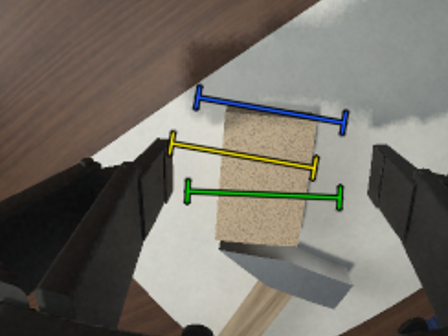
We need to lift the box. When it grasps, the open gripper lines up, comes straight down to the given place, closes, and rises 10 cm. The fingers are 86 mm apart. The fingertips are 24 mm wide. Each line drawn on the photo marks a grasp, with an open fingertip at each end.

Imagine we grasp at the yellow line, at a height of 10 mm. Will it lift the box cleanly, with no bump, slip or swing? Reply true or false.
true
